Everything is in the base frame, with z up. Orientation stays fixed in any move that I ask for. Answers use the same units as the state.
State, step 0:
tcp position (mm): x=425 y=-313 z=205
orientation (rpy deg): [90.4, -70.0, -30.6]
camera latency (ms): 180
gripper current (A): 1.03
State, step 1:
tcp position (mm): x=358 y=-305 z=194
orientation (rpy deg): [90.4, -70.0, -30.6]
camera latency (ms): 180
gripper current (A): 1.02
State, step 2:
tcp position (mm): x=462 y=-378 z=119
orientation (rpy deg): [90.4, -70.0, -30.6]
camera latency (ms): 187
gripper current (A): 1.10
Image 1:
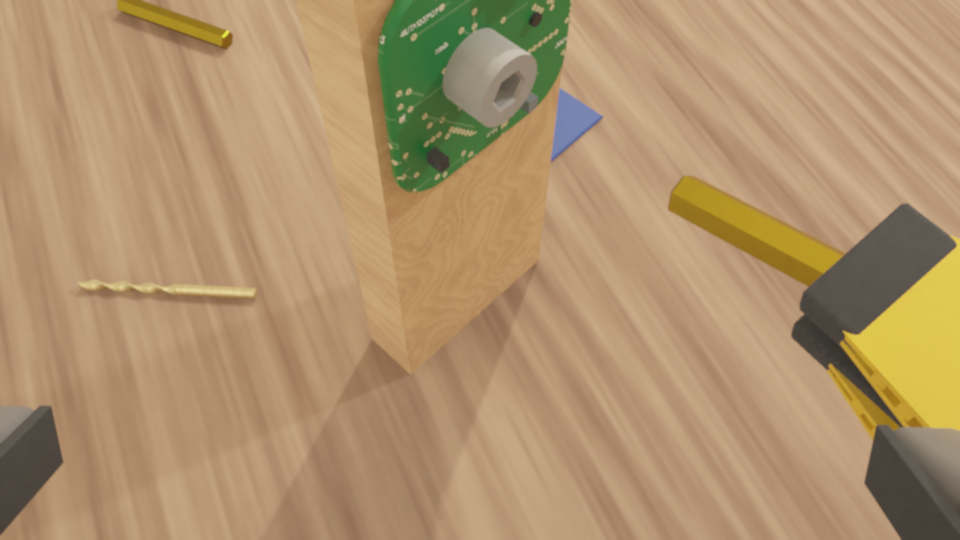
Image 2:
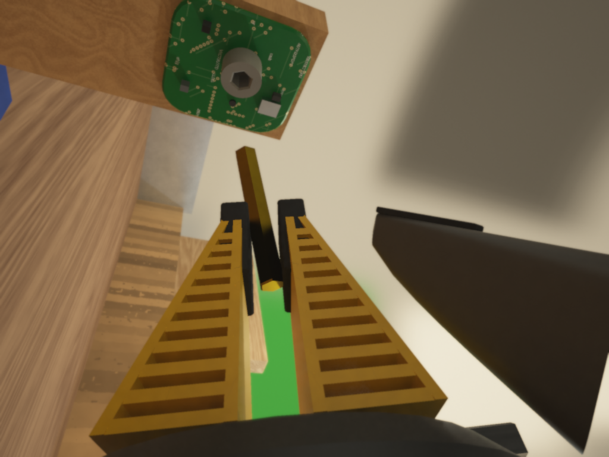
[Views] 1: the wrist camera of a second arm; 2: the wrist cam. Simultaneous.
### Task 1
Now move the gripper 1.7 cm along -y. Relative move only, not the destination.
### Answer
x=0 y=-17 z=0
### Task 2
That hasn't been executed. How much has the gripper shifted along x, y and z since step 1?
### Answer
x=104 y=-73 z=-75
